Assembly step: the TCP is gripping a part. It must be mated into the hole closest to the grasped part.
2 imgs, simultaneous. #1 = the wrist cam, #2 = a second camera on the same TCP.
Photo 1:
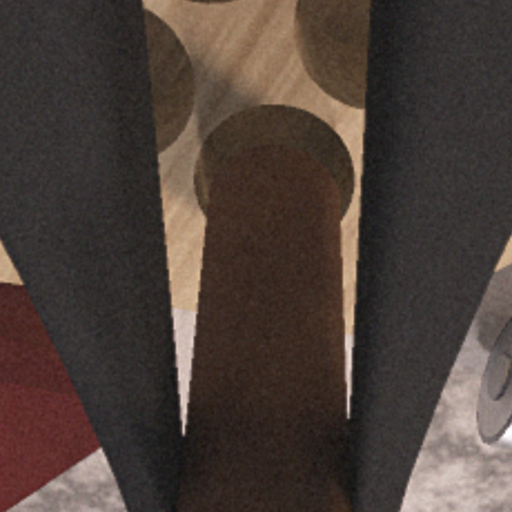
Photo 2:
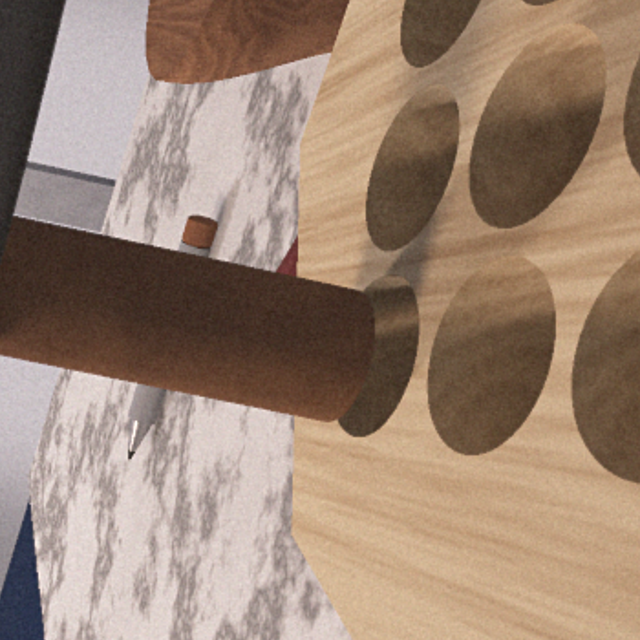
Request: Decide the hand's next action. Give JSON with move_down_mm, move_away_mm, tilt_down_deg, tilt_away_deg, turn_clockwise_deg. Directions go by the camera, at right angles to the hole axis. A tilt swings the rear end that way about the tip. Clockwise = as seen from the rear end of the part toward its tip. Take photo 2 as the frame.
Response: {"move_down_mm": -0.9, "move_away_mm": -1.2, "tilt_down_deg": 0, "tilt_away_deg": 0, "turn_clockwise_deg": 0}
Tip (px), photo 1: (274, 207)
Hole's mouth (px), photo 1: (274, 182)
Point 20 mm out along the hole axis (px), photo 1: (273, 261)
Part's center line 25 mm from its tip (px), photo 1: (270, 311)
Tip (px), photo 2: (339, 355)
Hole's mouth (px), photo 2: (372, 355)
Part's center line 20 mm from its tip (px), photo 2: (197, 326)
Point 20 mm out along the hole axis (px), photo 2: (229, 326)
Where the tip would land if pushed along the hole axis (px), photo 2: (366, 361)
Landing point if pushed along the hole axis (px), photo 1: (274, 192)

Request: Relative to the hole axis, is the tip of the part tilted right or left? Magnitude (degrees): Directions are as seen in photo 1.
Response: 0.5° right
